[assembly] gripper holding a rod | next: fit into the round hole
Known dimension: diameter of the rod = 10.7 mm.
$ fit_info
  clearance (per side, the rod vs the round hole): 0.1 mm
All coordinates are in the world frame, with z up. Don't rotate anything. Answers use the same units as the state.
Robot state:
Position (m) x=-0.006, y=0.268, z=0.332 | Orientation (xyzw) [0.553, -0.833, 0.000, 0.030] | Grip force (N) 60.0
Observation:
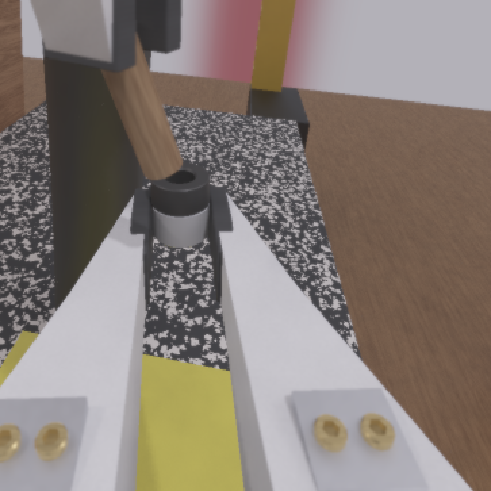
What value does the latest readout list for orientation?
[0.553, -0.833, 0.000, 0.030]

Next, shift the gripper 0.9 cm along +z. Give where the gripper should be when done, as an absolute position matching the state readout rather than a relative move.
x=-0.006, y=0.268, z=0.341
